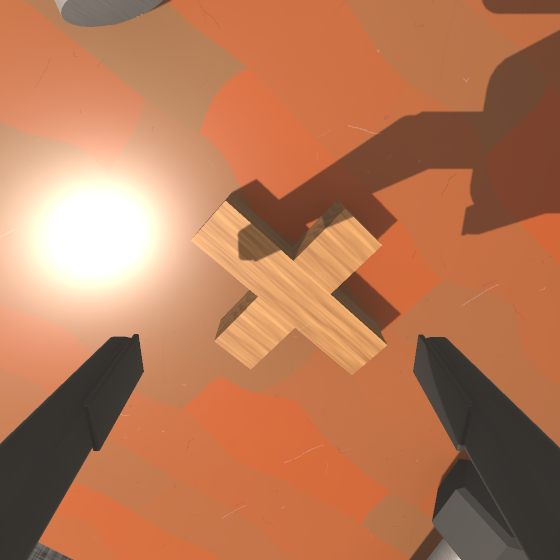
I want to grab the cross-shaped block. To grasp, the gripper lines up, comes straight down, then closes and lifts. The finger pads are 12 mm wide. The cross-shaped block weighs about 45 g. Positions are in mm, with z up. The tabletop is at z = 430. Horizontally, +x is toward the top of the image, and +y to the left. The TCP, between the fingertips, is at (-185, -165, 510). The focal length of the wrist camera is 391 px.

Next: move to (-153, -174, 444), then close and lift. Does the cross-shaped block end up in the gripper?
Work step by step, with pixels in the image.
Open fingertips: (203, 201) and (392, 201)
Their height above the table: 14 mm
Way in: clear.
The fingers overlap it by 8 mm from their tips.
They only catch its edge, so the first finger pushes it aside.
Answer: No.

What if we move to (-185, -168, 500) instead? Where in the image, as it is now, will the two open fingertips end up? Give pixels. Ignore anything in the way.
(160, 336) and (413, 336)

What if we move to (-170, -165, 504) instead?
(141, 296) and (414, 296)

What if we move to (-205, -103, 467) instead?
(27, 339) and (221, 340)

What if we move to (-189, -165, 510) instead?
(143, 366) and (413, 366)
